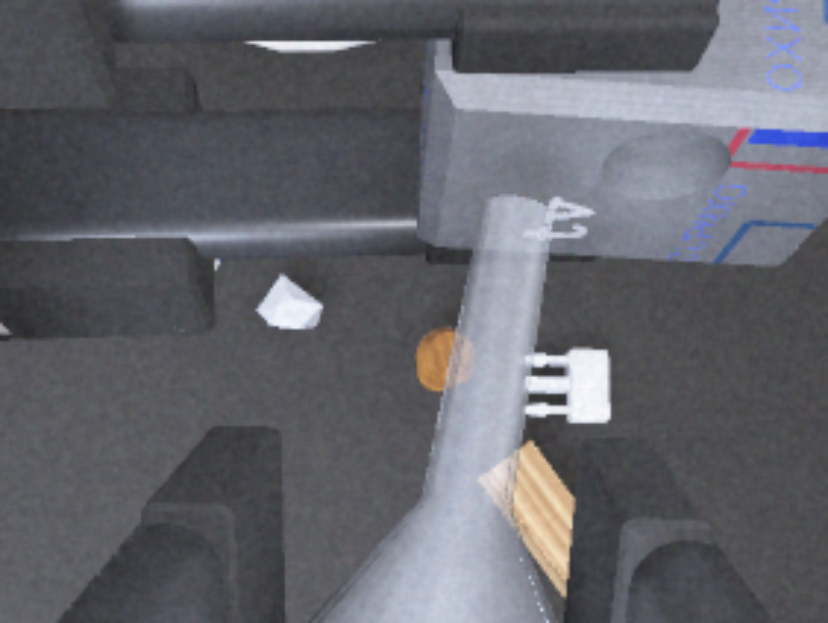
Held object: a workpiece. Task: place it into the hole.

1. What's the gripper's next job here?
Swing the workpiece's rear end 9 degrees to the right and 5 degrees toward the viewer, pivoting on its tip. Move the workpiece 16 mm to the right and 5 mm away from the viewer. Then guide it straight in.
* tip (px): (517, 211)
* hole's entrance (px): (665, 167)
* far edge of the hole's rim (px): (660, 199)
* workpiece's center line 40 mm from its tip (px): (454, 576)
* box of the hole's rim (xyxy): [601, 130, 731, 199]
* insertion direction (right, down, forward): [0.03, -0.98, 0.19]
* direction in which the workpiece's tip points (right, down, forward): [0.18, -0.98, 0.07]
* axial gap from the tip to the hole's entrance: 7 mm
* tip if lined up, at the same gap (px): (666, 226)
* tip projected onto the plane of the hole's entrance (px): (518, 150)
